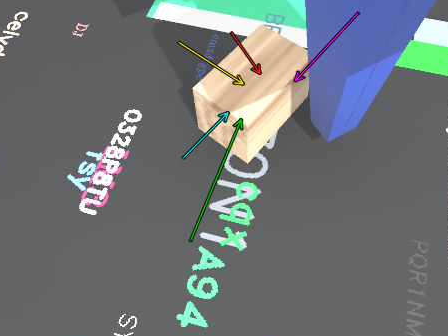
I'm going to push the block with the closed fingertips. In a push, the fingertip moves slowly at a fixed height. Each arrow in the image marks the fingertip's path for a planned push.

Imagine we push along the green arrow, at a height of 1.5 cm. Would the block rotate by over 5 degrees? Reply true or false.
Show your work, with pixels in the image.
The push goes from [190, 240] to [241, 119].
In the image, it goes mostly up.
The center of mass is at [254, 92].
The push's line passes through the center of mass.
Pushing up, through the center of mass, slides it with almost no turn.
Answer: false
